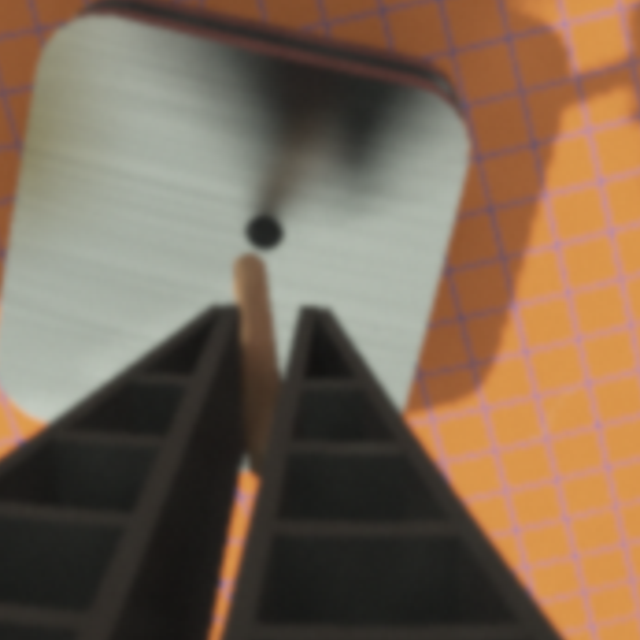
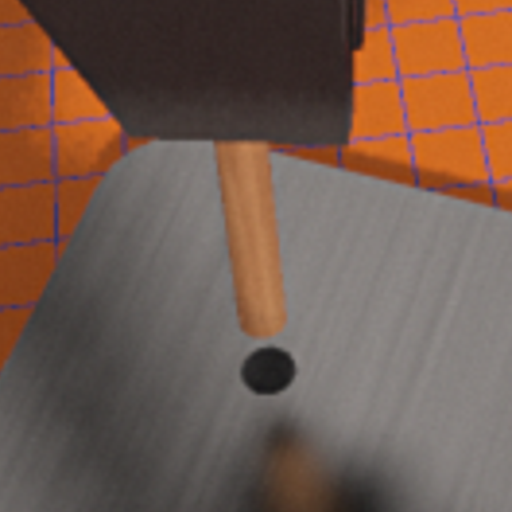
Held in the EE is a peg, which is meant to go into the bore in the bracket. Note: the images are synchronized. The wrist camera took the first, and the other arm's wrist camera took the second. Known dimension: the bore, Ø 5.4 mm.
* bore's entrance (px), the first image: (264, 232)
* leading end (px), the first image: (249, 268)
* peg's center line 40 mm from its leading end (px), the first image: (265, 423)
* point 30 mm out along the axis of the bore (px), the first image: (239, 329)
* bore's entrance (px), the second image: (268, 370)
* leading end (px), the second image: (262, 319)
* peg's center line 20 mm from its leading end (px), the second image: (243, 163)
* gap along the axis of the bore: 11.0 mm
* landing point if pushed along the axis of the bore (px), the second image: (273, 379)
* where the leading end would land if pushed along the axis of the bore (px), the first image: (258, 236)

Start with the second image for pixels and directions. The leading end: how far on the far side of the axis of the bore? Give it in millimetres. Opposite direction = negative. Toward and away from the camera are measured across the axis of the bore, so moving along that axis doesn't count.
-1.0

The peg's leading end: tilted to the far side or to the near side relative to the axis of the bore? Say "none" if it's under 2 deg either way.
near side

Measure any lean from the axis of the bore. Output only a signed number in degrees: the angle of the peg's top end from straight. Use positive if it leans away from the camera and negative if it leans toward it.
8

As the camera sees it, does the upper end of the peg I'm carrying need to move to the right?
No

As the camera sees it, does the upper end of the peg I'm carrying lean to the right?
Yes
